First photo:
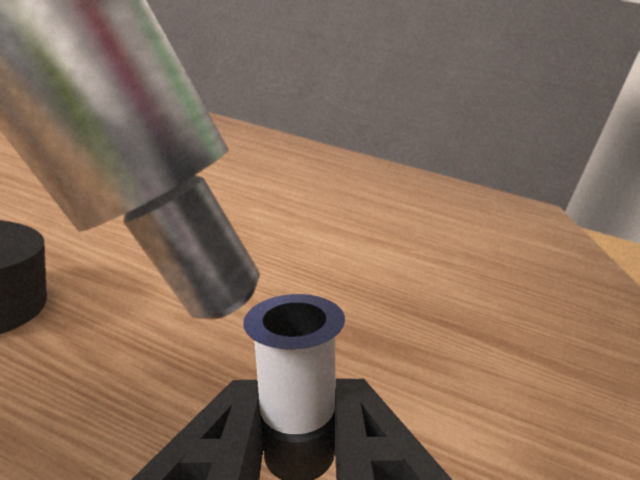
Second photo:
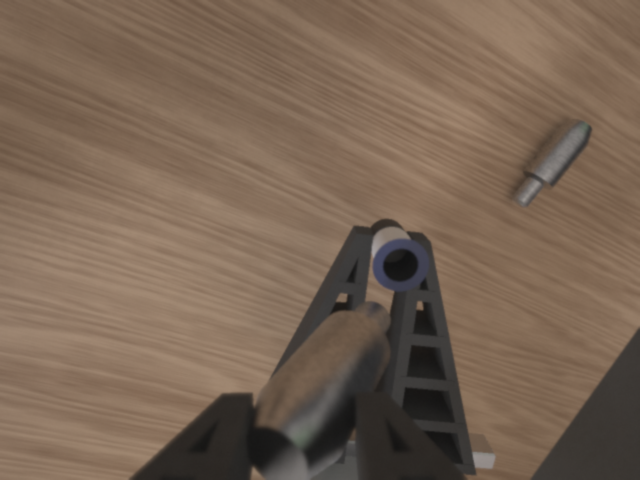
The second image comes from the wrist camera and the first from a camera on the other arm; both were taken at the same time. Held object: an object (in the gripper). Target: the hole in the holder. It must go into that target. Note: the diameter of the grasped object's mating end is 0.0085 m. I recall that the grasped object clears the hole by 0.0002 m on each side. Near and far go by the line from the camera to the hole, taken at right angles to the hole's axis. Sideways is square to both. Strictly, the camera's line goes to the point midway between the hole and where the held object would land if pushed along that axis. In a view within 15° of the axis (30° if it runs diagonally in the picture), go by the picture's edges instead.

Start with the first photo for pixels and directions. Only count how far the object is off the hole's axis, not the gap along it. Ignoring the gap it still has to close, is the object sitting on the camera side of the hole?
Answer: Yes

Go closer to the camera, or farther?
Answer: Farther.

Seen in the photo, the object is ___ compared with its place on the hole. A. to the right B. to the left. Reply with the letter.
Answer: B

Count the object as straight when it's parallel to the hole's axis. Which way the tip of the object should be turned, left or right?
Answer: It should be turned to the left.

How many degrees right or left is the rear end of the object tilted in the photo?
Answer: 24.5° left.
